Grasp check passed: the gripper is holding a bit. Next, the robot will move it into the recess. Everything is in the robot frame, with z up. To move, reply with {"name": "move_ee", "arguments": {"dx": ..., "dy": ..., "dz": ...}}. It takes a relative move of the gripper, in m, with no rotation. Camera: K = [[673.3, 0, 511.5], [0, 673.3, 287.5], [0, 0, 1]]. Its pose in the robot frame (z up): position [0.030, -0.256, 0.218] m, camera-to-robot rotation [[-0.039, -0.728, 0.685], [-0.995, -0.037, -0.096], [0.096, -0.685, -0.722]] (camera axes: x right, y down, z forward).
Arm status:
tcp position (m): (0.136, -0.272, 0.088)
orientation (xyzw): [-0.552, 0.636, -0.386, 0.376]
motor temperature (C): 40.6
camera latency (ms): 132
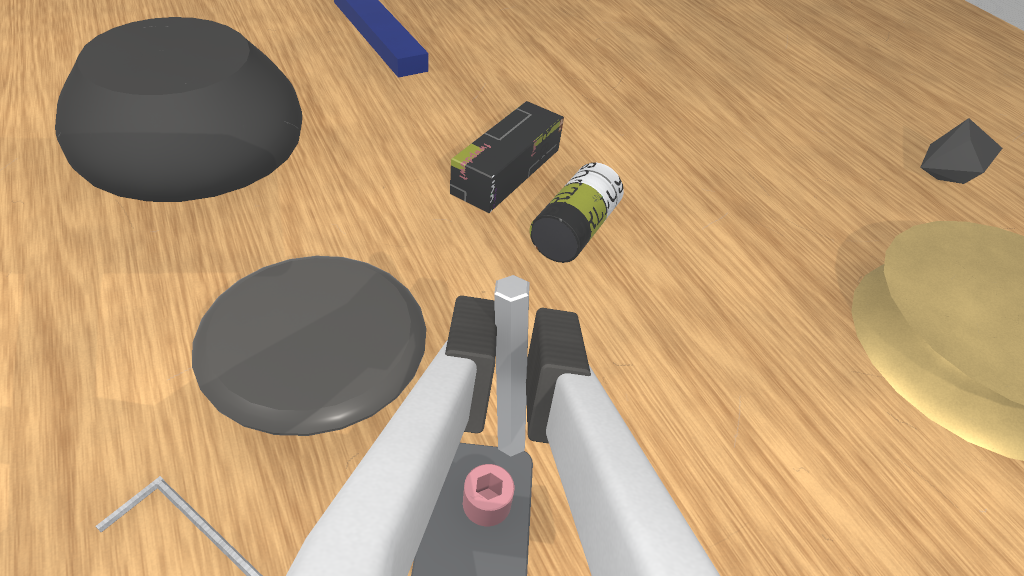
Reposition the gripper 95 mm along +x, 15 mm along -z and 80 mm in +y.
{"name": "move_ee", "arguments": {"dx": 0.095, "dy": 0.080, "dz": -0.015}}

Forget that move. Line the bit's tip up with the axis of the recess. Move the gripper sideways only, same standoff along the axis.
{"name": "move_ee", "arguments": {"dx": -0.001, "dy": 0.005, "dz": 0.000}}
